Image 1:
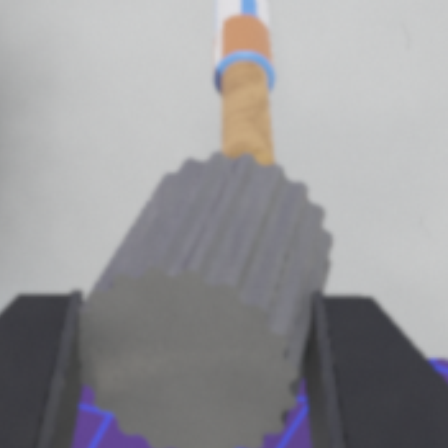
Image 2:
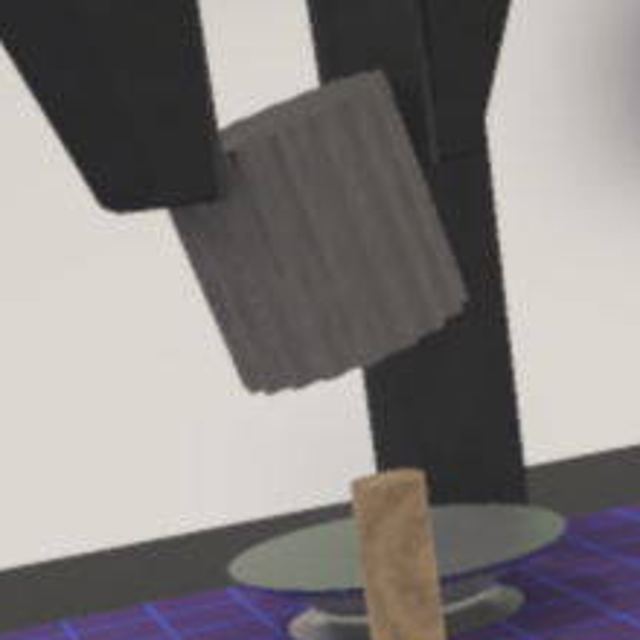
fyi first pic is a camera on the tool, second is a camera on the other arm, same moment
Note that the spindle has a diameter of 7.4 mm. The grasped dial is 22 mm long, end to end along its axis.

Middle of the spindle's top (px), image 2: [386, 478]
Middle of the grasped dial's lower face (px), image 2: [354, 340]
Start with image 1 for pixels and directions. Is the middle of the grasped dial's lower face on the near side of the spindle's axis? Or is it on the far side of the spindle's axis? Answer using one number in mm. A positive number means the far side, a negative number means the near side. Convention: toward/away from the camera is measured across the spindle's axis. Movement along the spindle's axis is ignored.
0
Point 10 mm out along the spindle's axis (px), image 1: [250, 217]
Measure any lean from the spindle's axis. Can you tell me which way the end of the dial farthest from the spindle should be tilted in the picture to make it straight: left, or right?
Right
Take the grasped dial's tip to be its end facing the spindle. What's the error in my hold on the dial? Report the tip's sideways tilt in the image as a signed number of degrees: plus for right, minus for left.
15.2°
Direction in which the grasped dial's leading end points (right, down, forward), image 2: [0.38, 0.84, 0.38]
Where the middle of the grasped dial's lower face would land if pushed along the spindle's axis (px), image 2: [373, 481]
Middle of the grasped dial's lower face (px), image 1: [238, 236]
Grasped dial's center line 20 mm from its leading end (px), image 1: [188, 353]
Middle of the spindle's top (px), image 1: [248, 170]
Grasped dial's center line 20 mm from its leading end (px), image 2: [274, 142]
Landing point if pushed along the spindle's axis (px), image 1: [236, 170]
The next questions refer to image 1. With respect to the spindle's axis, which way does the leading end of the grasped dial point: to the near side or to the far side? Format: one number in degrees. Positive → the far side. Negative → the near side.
4.0
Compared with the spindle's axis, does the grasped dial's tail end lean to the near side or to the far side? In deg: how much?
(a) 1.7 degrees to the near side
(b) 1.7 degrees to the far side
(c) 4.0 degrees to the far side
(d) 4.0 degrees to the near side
d
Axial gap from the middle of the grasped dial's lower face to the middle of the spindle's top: 14 mm
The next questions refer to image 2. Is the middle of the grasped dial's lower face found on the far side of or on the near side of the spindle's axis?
Near side
